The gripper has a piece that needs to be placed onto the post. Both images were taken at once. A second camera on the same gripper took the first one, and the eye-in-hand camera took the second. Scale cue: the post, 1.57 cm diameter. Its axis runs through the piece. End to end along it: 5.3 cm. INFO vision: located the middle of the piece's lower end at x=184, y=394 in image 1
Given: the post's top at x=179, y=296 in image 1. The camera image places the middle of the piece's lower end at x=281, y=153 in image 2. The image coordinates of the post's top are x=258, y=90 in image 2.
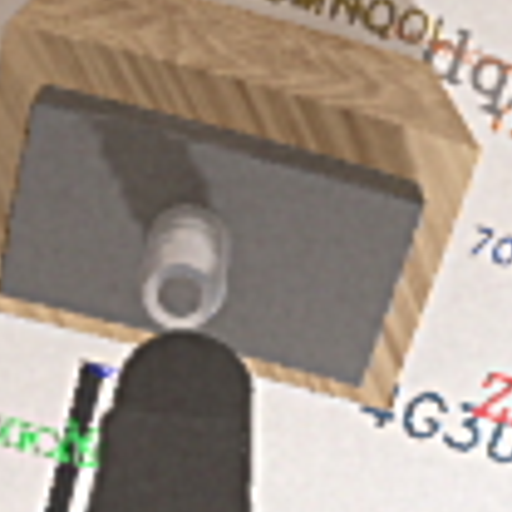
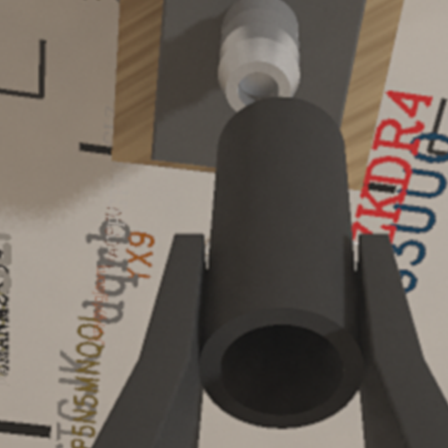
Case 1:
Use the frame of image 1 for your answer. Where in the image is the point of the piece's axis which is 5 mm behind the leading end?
x=182, y=410
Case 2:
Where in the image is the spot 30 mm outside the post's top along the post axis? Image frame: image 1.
x=166, y=376
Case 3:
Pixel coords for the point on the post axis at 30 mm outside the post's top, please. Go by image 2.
x=255, y=178
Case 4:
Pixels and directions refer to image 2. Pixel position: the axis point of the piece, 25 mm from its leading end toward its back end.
x=281, y=241
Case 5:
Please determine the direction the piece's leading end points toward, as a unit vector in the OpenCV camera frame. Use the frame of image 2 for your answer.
[0.00, -0.64, 0.77]
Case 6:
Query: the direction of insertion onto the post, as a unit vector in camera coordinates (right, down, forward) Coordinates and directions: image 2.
[0.00, -0.64, 0.77]
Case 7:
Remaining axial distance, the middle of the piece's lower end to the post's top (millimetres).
27 mm
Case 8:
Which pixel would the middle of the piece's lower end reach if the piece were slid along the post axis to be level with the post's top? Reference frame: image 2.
x=281, y=76
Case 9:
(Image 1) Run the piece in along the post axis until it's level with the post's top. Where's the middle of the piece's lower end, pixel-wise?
x=194, y=321
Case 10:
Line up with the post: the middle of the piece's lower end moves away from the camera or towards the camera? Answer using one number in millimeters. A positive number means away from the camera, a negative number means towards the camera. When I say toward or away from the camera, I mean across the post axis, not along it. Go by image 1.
-4
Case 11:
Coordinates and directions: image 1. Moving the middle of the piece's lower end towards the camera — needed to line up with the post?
yes
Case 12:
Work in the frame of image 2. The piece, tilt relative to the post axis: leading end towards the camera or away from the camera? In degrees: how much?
0°
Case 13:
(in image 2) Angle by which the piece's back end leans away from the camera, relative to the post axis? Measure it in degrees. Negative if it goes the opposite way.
0
